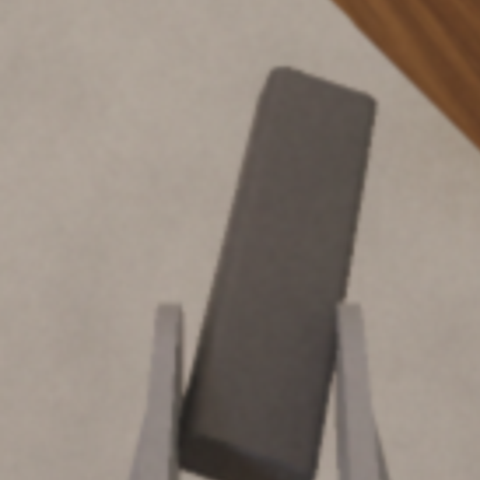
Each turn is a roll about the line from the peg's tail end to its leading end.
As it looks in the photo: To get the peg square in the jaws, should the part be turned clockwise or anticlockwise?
anticlockwise

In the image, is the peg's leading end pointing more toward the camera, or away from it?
away

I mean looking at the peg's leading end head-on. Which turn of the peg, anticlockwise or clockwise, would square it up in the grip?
clockwise

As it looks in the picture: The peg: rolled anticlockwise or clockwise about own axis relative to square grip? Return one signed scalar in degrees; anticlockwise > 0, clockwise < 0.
-14.5

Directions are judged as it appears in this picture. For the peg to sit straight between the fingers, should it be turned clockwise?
no
